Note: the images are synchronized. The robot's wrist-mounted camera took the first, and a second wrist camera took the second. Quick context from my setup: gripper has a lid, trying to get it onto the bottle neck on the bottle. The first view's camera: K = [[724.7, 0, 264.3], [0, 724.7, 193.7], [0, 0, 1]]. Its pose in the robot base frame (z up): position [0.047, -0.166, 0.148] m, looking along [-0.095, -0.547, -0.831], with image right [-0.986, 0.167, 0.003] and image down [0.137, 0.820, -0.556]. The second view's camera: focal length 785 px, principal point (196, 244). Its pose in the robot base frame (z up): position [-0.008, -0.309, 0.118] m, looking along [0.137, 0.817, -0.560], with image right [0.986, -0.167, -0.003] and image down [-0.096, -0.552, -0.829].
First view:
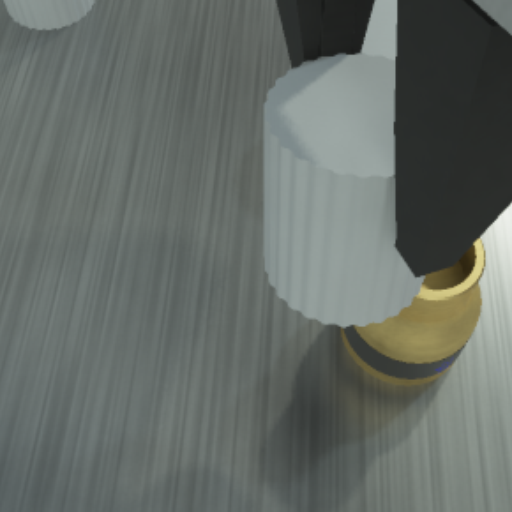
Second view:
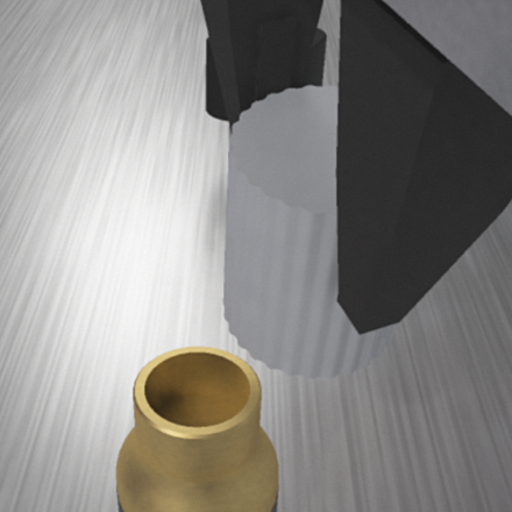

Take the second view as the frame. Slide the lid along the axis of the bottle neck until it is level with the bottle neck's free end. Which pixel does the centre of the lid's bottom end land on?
(304, 354)
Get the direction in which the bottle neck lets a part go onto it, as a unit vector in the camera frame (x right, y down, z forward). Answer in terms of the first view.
[0.00, 0.56, 0.83]
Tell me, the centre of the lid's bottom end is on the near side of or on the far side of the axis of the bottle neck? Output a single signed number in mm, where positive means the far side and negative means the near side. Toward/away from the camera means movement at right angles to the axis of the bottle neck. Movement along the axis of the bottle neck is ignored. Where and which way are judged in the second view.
9
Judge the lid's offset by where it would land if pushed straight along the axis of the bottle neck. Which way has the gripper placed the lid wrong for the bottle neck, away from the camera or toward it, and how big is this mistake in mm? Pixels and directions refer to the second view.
Away from the camera, 9 mm.
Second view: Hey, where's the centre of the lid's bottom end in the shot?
(308, 307)
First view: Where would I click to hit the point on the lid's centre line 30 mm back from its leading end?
(361, 117)
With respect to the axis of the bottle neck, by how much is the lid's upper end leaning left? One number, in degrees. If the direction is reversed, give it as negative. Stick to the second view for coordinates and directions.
-1
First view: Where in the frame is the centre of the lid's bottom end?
(344, 260)
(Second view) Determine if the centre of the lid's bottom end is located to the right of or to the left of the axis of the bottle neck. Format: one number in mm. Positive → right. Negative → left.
16
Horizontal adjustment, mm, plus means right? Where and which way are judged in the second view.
-16 mm
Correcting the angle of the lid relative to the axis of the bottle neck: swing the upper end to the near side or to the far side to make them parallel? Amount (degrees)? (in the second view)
far side, 11°
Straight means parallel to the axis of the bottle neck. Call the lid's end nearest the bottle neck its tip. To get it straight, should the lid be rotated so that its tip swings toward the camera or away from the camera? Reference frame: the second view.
Toward the camera
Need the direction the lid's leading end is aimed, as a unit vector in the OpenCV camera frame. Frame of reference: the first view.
[0.00, 0.71, 0.71]
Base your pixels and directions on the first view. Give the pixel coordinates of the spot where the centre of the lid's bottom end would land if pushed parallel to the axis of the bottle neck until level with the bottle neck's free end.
(338, 286)
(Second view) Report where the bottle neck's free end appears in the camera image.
(197, 387)
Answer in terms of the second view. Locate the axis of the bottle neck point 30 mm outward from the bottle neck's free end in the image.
(196, 220)
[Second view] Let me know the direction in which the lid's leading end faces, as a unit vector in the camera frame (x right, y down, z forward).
[0.00, 0.71, 0.71]
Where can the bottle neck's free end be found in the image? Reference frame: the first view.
(431, 249)
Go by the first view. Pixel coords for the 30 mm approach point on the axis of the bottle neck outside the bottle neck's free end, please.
(471, 148)
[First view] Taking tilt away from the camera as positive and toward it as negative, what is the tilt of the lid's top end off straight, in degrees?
+10°
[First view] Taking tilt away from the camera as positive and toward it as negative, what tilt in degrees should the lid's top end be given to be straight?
-10°
